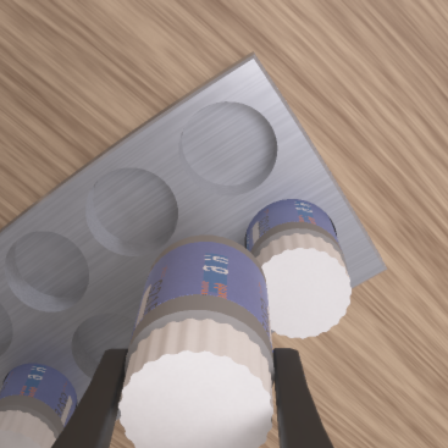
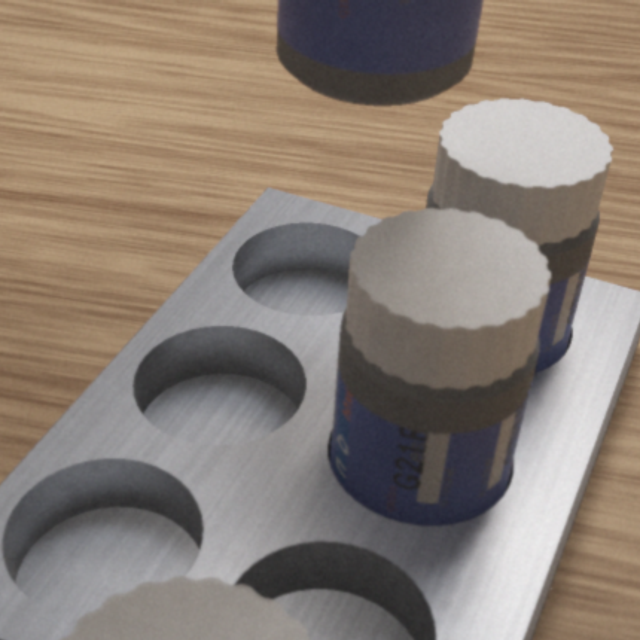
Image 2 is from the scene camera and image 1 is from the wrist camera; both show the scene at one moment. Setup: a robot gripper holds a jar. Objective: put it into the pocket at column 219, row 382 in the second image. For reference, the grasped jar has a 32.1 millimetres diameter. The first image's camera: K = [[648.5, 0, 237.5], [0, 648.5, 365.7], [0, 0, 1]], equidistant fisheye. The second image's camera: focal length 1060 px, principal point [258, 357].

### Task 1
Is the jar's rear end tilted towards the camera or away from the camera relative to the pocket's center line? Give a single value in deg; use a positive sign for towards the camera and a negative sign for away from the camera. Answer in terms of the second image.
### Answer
1
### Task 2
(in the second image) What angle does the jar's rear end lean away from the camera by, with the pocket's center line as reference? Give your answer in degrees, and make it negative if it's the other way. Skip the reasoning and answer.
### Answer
-1
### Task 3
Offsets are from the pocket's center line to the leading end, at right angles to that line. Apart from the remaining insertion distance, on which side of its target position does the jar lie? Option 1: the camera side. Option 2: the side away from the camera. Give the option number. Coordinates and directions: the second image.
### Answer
2
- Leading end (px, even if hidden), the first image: [206, 287]
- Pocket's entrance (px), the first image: [131, 212]
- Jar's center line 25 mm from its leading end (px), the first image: [202, 335]
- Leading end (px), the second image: [373, 62]
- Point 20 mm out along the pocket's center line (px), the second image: [217, 301]
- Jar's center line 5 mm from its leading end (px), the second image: [375, 34]
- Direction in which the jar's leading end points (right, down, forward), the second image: [-0.02, 0.73, 0.69]
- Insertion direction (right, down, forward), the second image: [0.00, 0.74, 0.67]
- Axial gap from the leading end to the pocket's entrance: 0.0599 m
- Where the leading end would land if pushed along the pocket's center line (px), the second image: [350, 336]
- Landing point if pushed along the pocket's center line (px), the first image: [214, 215]
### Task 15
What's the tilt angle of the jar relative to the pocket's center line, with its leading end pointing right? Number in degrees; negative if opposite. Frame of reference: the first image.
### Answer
-1
